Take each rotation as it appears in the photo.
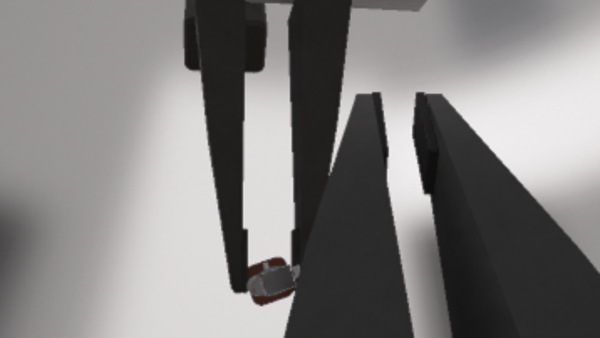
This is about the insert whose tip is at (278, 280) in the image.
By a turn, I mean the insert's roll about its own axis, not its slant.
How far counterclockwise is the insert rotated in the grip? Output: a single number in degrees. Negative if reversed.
17

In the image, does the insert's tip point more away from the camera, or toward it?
toward
